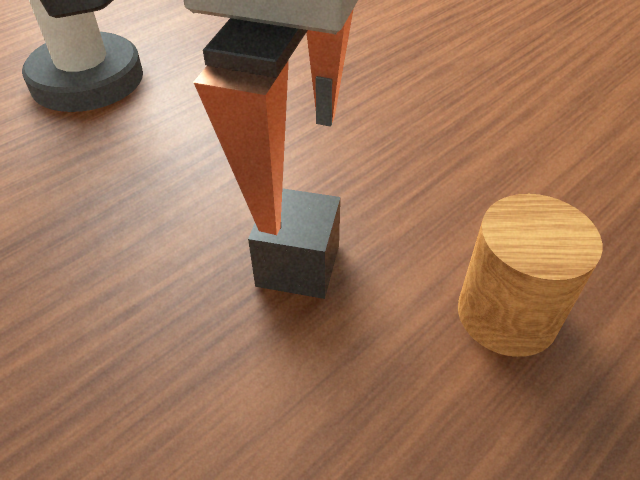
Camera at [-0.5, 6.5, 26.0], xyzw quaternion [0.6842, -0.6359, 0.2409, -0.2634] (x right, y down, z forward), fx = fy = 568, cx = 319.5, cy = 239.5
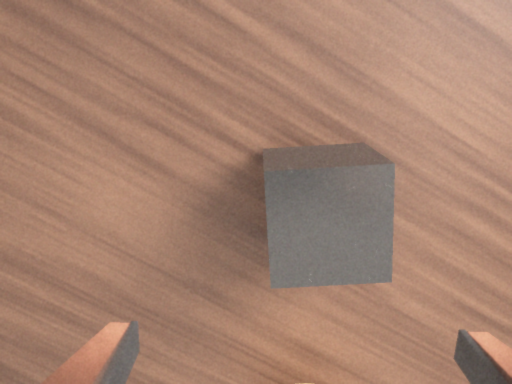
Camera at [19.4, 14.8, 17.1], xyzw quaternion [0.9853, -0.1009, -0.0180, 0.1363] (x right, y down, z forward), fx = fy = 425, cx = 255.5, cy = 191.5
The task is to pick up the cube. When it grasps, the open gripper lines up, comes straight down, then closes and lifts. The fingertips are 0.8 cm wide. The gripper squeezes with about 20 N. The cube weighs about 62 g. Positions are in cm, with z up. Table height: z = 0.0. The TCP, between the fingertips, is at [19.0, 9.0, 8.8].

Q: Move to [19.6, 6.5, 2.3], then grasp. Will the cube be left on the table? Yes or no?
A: Yes

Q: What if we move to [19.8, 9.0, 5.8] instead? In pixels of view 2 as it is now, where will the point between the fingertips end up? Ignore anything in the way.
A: [313, 273]

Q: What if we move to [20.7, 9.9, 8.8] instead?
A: [367, 286]
